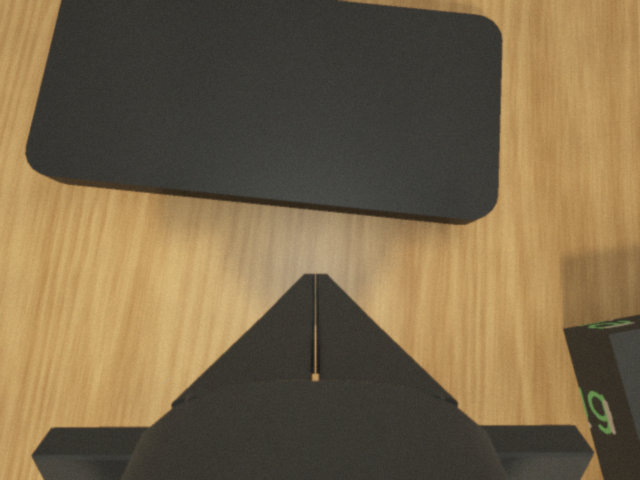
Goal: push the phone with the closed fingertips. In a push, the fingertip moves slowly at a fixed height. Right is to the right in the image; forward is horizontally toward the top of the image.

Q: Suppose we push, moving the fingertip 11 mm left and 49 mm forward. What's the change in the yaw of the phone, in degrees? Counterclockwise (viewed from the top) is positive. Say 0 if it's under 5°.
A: 0

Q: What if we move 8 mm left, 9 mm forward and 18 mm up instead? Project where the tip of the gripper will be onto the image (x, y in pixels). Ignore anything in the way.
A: (286, 253)

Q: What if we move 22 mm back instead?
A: (315, 359)

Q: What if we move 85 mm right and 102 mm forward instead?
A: (544, 12)

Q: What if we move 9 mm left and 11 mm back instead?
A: (287, 323)
